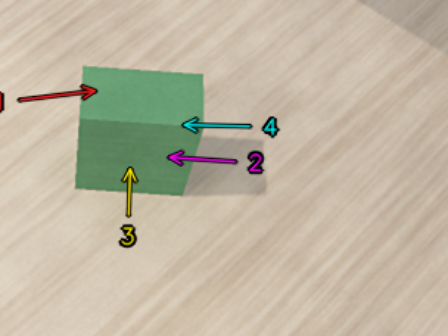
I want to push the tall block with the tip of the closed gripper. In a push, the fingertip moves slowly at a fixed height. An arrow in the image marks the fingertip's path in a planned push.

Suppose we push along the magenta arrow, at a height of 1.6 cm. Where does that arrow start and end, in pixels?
From [235, 161] to [169, 157]

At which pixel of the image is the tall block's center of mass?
[135, 134]

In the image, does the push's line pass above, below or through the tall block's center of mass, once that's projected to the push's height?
Through it

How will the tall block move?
It slides along with almost no turn.
